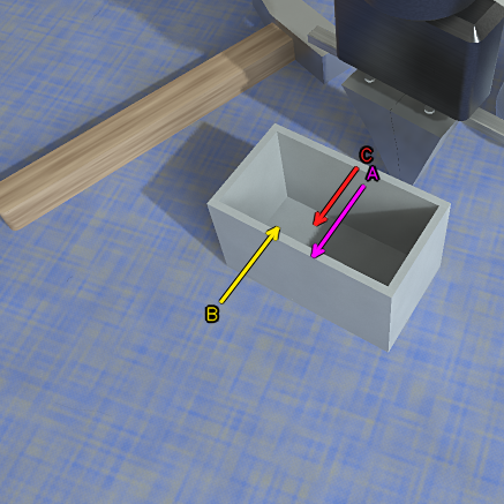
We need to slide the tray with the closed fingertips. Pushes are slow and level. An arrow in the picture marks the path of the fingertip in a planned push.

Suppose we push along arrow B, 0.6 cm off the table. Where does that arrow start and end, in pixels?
From (221, 301) to (277, 228)

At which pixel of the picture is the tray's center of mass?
(331, 241)

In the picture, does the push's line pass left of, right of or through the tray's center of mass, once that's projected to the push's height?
Left of it

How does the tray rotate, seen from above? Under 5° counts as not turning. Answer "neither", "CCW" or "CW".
CW
